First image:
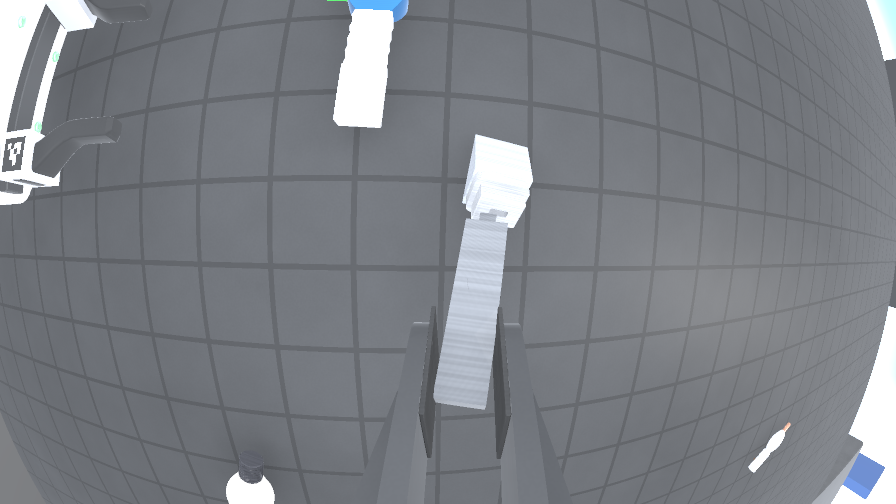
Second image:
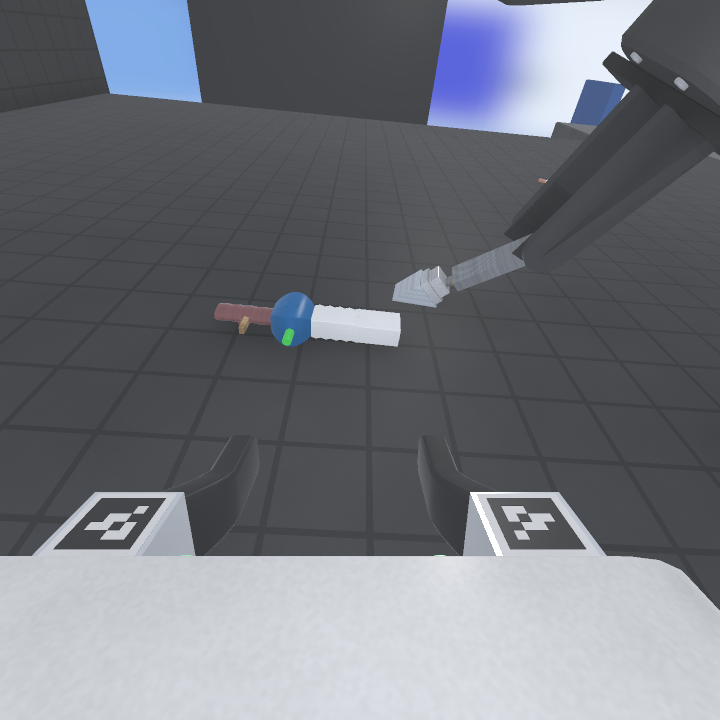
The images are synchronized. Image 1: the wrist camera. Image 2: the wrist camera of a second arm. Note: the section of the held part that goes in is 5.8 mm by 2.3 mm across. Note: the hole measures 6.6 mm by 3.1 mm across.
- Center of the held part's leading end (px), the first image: x=488, y=215
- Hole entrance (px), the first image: x=498, y=213
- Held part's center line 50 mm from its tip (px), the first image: x=467, y=354
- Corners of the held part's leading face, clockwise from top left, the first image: x=480, y=212, x=496, y=214, x=496, y=218, x=479, y=216
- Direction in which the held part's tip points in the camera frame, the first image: [0.16, -0.83, 0.53]
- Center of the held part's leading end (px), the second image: x=446, y=282
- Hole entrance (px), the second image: x=444, y=278
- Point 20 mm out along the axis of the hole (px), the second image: x=474, y=261
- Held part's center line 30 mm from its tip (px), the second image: x=495, y=262
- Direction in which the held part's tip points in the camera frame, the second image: [-0.81, 0.26, 0.53]
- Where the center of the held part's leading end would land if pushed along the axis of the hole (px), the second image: x=445, y=283
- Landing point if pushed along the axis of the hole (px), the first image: x=488, y=213

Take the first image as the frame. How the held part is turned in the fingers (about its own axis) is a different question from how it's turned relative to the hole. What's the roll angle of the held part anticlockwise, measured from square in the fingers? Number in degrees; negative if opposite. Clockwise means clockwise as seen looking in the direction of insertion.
0

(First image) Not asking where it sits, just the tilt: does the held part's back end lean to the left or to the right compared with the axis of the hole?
Left

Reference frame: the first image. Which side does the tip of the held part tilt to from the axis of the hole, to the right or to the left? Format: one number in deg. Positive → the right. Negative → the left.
+8

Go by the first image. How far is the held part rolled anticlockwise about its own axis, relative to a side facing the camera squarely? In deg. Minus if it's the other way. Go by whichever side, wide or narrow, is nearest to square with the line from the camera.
+2

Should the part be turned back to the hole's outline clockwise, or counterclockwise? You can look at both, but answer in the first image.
clockwise

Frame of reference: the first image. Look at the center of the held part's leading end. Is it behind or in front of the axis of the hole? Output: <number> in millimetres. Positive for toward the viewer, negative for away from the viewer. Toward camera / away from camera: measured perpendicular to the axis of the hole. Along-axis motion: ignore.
-0.1

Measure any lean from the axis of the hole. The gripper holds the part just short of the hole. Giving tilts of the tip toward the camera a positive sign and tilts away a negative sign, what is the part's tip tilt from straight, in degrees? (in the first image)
+4°

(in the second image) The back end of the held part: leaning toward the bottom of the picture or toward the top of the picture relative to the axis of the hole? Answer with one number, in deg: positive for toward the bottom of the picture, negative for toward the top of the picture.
+8

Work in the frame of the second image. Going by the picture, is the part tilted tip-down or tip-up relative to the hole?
tip-up
